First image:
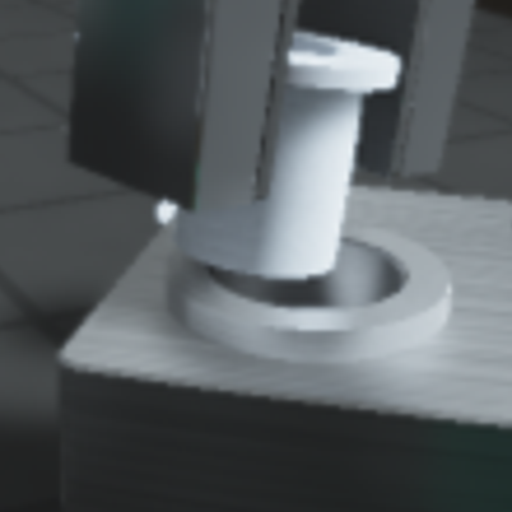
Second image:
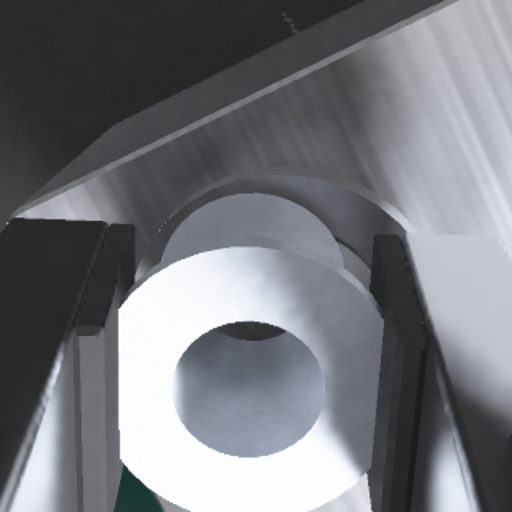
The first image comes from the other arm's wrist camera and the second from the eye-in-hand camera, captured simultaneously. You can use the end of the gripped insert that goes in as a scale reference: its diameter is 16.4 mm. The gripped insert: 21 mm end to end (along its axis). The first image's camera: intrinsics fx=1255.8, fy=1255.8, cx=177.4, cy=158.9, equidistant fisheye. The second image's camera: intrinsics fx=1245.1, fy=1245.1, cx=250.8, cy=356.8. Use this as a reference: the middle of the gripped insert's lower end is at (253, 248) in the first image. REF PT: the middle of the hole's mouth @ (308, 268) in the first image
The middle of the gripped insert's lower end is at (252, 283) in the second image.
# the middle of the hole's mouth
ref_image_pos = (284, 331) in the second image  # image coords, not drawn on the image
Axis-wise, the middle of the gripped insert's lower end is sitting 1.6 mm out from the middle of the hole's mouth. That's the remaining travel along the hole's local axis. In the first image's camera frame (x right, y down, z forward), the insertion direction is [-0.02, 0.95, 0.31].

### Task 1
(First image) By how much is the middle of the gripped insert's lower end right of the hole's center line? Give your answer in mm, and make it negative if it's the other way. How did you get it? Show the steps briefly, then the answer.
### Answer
Leading end at (253, 248), hole at (308, 268)
Gap along the axis ≈ 1.6 mm
Pushed straight in, it lands at (252, 262)
Its miss has a component of 55.9 px left
Scale that way ≈ 9.96 px/mm
Offset = 55.9 / 9.96 = 5.6 mm
Answer: -5.6

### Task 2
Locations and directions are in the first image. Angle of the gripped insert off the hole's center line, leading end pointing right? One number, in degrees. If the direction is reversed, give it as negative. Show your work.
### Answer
Leading end at (253, 248)
10 mm back along its center line: (268, 152)
If it were straight, that would be at (257, 152)
The difference has a component of 11.5 px right
At about 10.2 px/mm, that's 11.5 / 10.2 = 1.1 mm
Its rear end leans asin(1.1 / 10) = 6° that way, so its leading end points left
Answer: -6

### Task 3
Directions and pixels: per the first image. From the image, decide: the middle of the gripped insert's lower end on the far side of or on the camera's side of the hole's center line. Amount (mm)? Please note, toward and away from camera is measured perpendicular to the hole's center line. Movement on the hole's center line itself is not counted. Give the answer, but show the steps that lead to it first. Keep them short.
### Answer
The first image: leading end at (253, 248), hole at (308, 268)
The second image: leading end at (252, 283), hole at (284, 331)
Let g be the gap along the axis, d the offset away from the first image's camera, and s the offset to the right in the first image
s ≈ -5.6 mm
In the first image it looks 1.8 mm out along the axis: 0.92 g + 0.38 d + 0.01 s = 1.8
In the second image it looks -3.2 mm out along the axis: 0.38 g - 0.74 d + 0.56 s = -3.2
Solving: g = 1.6 mm, d = 0.9 mm
Answer: 0.9 mm to the far side
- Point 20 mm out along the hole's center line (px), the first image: (318, 73)
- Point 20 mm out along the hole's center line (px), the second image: (253, 427)
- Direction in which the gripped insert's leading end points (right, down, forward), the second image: [0.02, -0.43, 0.90]
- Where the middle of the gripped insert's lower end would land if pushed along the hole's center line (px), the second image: (255, 277)

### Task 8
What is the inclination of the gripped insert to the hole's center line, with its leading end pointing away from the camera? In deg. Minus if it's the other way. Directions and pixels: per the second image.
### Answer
0
